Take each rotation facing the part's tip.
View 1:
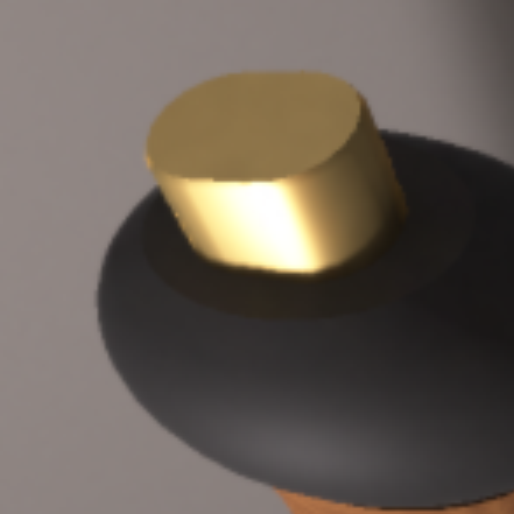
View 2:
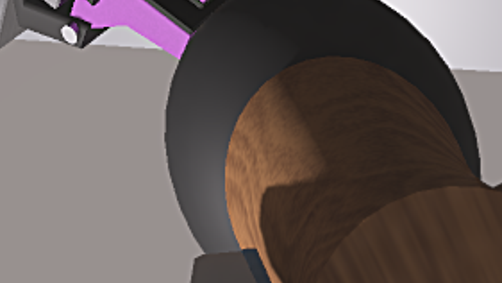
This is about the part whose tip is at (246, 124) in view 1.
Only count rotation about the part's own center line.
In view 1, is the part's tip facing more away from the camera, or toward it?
toward
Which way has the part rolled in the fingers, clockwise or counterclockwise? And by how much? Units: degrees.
25° clockwise
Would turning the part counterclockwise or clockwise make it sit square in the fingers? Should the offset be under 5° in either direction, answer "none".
counterclockwise
